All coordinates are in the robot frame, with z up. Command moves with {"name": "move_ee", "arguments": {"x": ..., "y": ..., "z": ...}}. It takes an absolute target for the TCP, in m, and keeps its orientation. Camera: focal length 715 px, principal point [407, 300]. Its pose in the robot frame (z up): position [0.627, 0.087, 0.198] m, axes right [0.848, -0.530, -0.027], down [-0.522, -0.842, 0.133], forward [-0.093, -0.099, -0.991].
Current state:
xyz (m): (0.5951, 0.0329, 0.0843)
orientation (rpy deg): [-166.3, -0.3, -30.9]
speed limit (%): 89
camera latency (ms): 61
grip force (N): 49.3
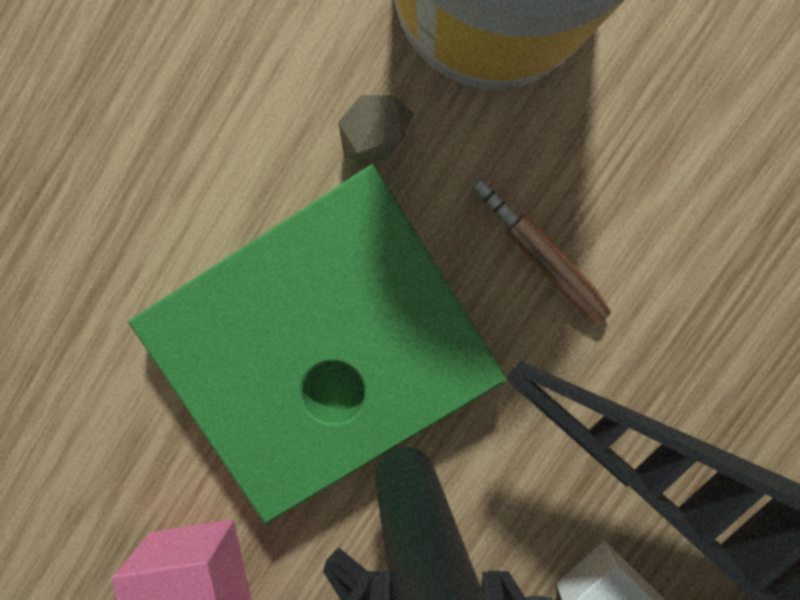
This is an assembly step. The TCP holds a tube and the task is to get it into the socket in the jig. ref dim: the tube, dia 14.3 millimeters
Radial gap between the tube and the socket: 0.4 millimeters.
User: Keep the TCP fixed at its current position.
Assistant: {"name": "move_ee", "arguments": {"x": 0.5951, "y": 0.0329, "z": 0.0843}}
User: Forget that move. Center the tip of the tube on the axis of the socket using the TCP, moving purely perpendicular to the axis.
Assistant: {"name": "move_ee", "arguments": {"x": 0.5903, "y": 0.0577, "z": 0.0843}}
